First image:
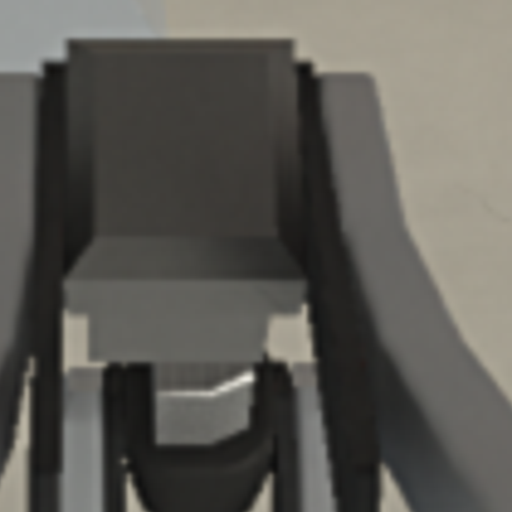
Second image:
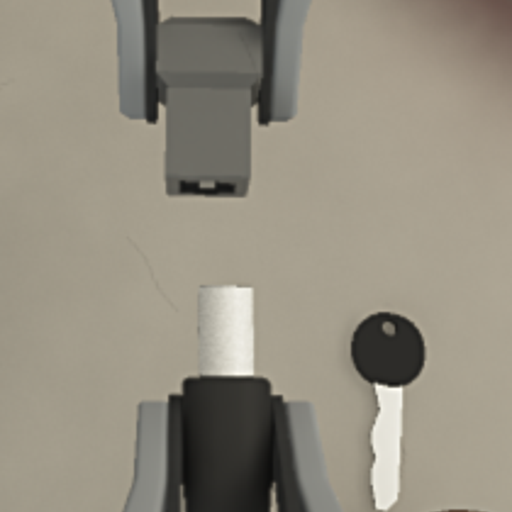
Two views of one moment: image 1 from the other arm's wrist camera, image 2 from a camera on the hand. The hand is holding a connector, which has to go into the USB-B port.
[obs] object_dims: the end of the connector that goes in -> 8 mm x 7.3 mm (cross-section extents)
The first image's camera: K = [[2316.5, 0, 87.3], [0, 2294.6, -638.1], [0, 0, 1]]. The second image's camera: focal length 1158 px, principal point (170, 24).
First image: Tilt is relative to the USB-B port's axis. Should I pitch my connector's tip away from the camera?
No.
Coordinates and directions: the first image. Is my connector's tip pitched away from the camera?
Yes.
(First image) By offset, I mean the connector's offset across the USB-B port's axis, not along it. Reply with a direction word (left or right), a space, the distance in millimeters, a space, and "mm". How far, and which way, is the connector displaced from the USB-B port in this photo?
right 3 mm
